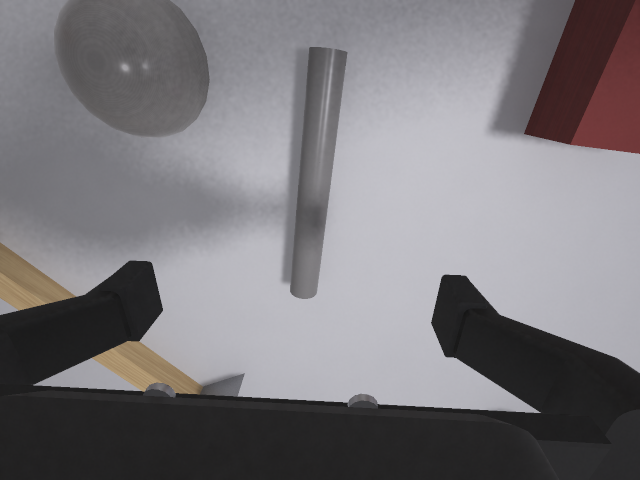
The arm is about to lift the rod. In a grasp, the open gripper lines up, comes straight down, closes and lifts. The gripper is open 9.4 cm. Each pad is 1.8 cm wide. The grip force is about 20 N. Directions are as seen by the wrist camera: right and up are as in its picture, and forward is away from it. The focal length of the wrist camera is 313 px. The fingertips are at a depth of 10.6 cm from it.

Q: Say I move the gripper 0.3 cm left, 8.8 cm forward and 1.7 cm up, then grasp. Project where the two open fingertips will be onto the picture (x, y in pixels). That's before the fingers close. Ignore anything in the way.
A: (227, 237) and (378, 244)

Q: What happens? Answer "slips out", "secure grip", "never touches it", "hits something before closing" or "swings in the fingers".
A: secure grip

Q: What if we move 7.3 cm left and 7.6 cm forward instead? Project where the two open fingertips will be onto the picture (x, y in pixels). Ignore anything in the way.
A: (100, 267) and (260, 274)

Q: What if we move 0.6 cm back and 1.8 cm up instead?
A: (148, 234) and (442, 246)

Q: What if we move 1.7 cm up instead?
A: (158, 237) and (435, 249)

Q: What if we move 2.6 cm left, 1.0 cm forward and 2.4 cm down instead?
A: (102, 346) and (353, 359)

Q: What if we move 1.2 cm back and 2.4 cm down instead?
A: (138, 372) and (450, 389)

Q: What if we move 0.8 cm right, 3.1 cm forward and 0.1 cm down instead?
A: (213, 277) and (427, 287)
